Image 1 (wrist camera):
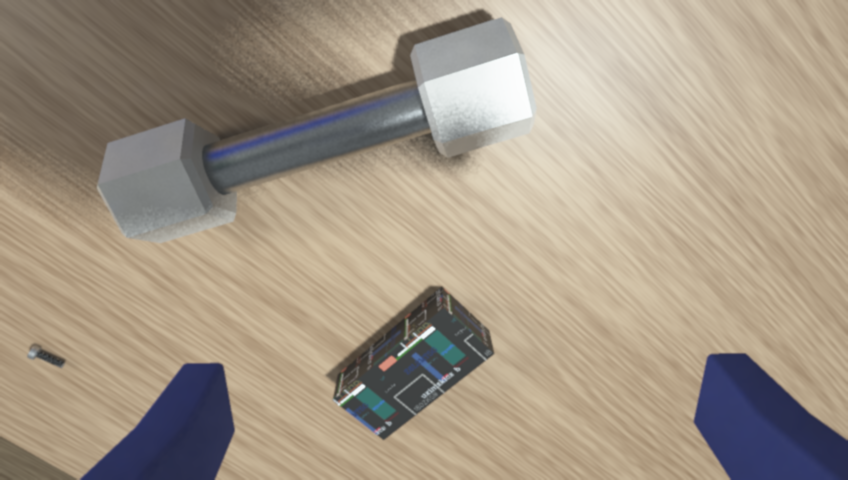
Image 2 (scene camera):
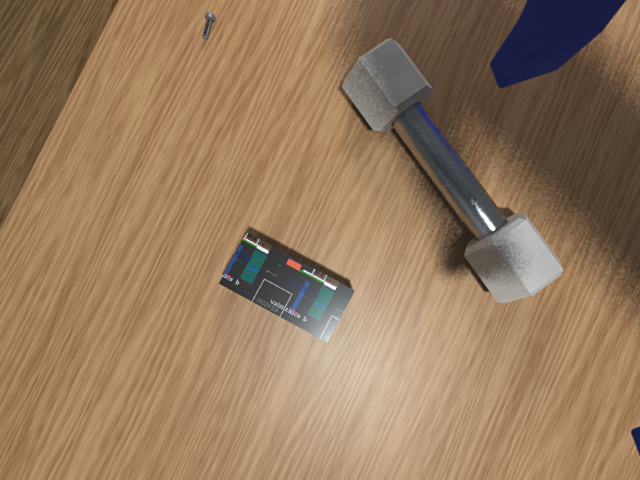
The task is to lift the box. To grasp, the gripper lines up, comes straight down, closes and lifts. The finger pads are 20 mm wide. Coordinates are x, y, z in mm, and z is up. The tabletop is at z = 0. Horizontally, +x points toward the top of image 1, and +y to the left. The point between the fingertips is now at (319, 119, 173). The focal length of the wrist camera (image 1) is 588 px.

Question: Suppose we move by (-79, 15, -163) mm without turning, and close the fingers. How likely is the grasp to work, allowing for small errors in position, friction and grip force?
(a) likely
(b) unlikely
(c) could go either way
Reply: b

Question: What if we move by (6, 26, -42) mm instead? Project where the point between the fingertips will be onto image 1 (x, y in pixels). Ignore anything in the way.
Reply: (366, 286)
